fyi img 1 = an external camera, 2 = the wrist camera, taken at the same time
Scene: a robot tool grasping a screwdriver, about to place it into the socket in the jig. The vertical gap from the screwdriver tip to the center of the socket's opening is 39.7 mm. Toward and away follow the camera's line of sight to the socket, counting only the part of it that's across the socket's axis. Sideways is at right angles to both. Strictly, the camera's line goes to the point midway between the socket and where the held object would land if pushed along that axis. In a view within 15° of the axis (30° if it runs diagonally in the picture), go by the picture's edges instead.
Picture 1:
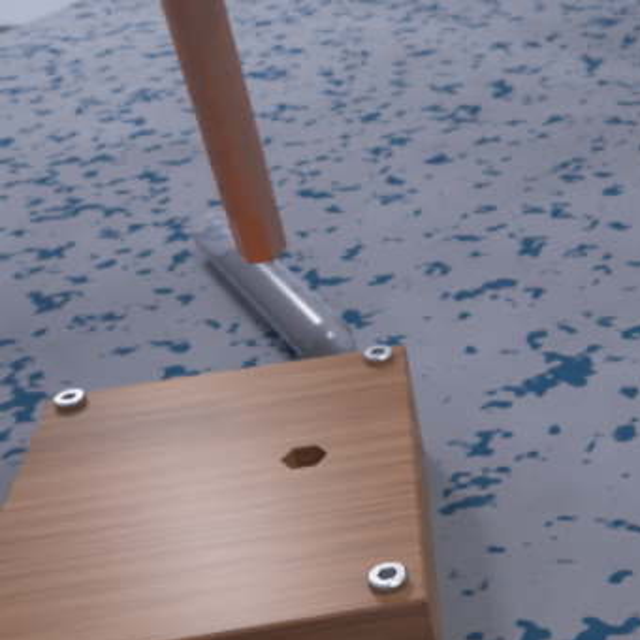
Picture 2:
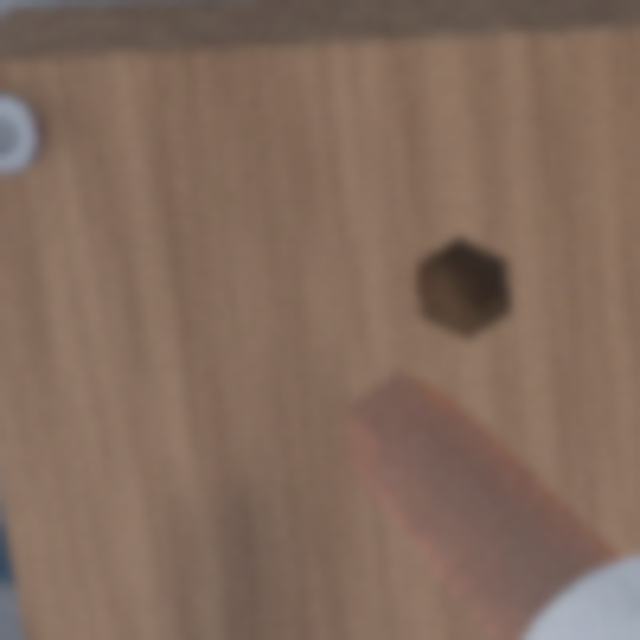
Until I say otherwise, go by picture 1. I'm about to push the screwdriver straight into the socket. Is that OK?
Not yet. Tilt the screwdriver's tail end 21° away from the viewer, pivoting on its tip. Twist it 3° anticlockwise, as seen from its tail end. Shift the screwdriver 1.3 mm to the left. Then push it straight in.
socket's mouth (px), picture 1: x=304, y=456
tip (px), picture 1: x=262, y=250
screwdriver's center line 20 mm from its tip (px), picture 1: x=235, y=151
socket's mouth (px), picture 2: x=463, y=288
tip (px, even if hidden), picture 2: x=399, y=428
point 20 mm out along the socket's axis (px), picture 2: x=435, y=361
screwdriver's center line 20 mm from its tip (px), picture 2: x=480, y=516
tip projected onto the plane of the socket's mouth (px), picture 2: x=462, y=272
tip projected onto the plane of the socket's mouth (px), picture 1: x=311, y=455

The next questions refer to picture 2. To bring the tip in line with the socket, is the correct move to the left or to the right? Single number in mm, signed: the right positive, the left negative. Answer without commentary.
+0.6

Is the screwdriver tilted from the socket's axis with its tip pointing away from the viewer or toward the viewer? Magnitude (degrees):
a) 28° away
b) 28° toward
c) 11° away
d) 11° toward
c
